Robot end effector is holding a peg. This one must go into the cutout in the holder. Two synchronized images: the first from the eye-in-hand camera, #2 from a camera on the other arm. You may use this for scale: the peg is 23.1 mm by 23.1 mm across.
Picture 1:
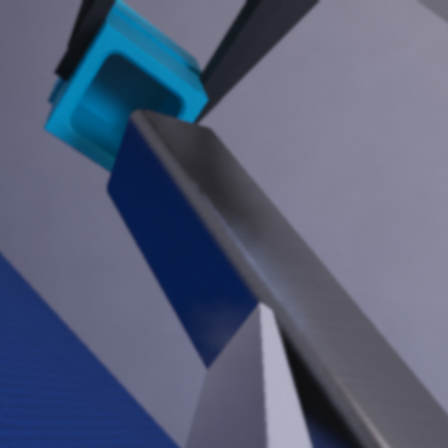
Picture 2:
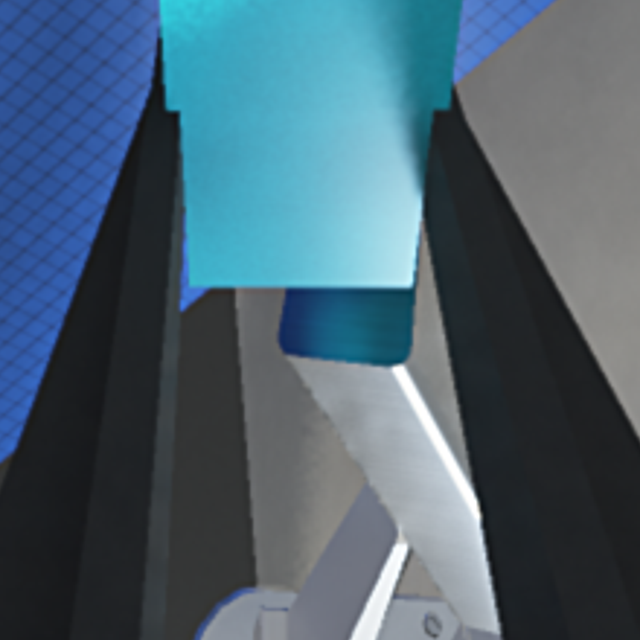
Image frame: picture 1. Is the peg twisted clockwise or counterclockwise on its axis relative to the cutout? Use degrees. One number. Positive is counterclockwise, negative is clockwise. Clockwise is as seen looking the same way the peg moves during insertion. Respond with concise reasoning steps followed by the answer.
Across its leading end, its midline runs from (145, 205) to (177, 118)
Matched to the cutout, that would run from (135, 201) to (188, 123)
So it's rolled about 15° counterclockwise
Answer: 15

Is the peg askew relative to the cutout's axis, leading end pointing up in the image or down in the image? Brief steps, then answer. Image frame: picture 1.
Leading end at (161, 163)
50 mm back along its center line: (240, 278)
If it were straight, that would be at (171, 233)
The difference has a component of 54.2 px down in the image
At about 4.85 px/mm, that's 54.2 / 4.85 = 11.2 mm
Its rear end leans asin(11.2 / 50) = 13° that way, so its leading end points up in the image
Answer: Up

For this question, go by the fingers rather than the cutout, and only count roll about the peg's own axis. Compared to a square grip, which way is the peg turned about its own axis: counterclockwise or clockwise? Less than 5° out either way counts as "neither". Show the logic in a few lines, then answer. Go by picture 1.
Across its leading end, its midline runs from (145, 205) to (177, 118)
Square in the fingers, that would run from (135, 201) to (188, 123)
So it's rolled about 15° counterclockwise
Answer: Counterclockwise

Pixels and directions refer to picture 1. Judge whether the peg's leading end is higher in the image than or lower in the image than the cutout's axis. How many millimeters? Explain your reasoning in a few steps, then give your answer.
Leading end at (161, 163), cutout at (126, 114)
Gap along the axis ≈ 26.9 mm
Pushed straight in, it lands at (157, 137)
Its miss has a component of 23.7 px down in the image
Scale that way ≈ 3.85 px/mm
Offset = 23.7 / 3.85 = 6.2 mm
Answer: 6.2 mm lower

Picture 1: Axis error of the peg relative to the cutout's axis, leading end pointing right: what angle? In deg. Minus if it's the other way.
-15

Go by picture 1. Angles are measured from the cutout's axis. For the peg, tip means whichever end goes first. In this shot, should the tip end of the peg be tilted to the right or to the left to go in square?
It should be tilted to the right.
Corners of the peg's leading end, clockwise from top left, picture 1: (132, 106), (219, 130), (186, 213), (102, 196)
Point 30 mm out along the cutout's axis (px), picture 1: (126, 141)
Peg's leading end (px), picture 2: (350, 283)
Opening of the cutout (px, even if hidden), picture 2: (294, 181)
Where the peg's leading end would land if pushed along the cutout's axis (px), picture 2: (357, 180)

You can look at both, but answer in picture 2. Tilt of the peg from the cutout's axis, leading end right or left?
Left

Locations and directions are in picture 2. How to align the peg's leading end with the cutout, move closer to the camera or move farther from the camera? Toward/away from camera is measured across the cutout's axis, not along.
Closer

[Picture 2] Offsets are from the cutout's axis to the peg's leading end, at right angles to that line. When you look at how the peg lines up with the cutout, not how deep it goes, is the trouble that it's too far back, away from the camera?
Yes
